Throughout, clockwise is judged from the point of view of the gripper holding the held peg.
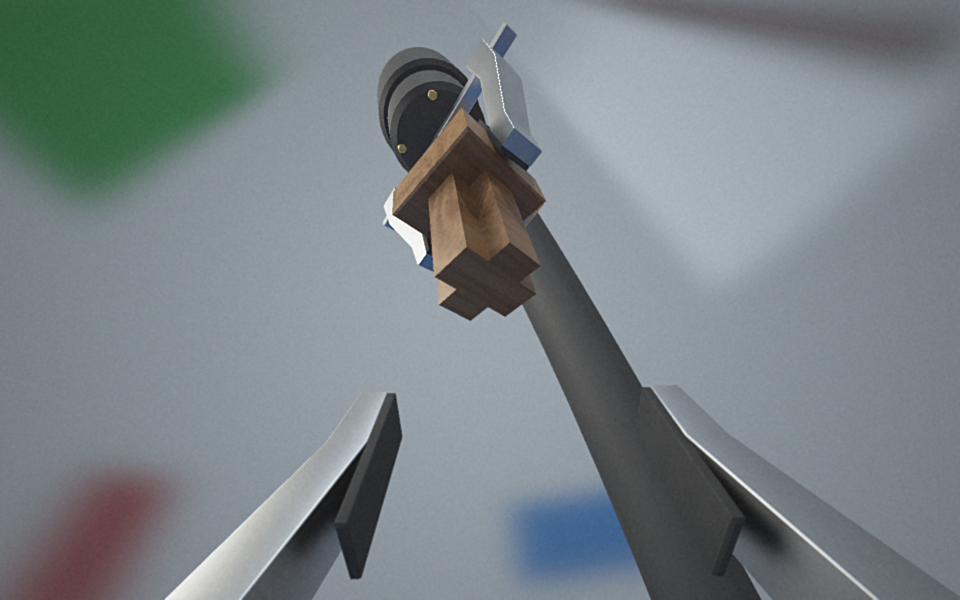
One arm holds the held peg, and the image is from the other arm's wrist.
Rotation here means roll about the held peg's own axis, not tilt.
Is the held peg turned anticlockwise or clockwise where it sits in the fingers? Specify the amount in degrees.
6 deg anticlockwise

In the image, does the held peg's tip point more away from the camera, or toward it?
Toward

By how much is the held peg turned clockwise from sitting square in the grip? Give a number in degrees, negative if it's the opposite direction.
-6
